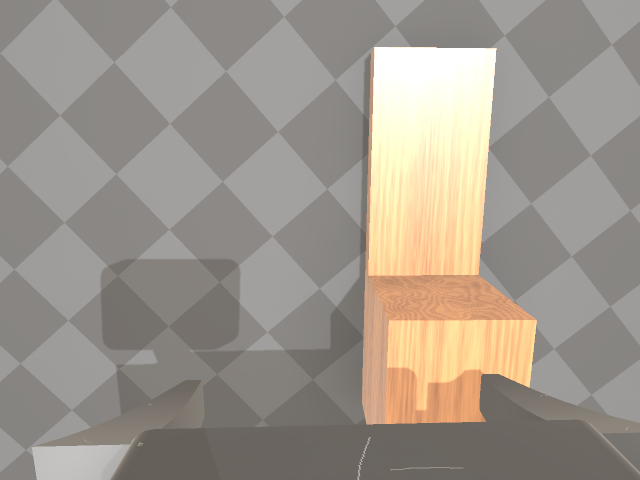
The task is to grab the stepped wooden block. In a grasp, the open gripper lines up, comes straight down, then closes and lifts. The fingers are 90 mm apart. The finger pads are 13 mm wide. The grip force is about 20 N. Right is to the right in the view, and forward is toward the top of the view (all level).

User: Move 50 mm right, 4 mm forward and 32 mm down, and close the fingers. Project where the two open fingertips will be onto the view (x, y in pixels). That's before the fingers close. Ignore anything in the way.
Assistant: (350, 341) and (577, 336)

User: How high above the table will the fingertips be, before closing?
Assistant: 42 mm

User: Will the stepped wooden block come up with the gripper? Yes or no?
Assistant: Yes

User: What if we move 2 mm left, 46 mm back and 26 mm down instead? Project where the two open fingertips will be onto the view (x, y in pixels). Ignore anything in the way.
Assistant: (220, 467) and (445, 461)

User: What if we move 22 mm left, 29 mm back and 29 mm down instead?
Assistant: (166, 426) and (393, 421)

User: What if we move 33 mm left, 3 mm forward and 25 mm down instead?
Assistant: (130, 356) and (371, 351)

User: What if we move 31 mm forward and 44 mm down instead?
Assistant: (224, 267) and (445, 264)

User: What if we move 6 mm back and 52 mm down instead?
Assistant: (231, 345) and (435, 341)

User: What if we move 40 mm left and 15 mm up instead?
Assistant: (53, 427) and (364, 420)

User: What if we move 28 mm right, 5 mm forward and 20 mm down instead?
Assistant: (293, 354) and (537, 350)
